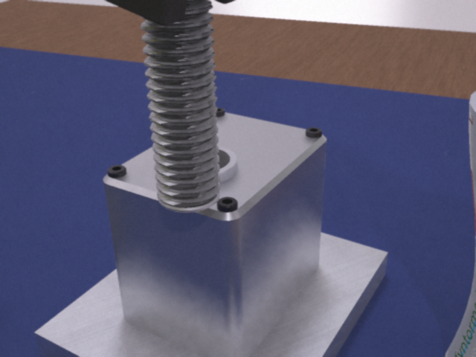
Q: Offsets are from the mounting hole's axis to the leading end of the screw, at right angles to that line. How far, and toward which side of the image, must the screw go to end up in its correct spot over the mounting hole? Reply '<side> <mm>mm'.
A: right 4.8mm
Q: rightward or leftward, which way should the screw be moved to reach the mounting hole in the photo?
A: rightward
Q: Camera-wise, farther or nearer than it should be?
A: Nearer
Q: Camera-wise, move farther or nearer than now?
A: Farther
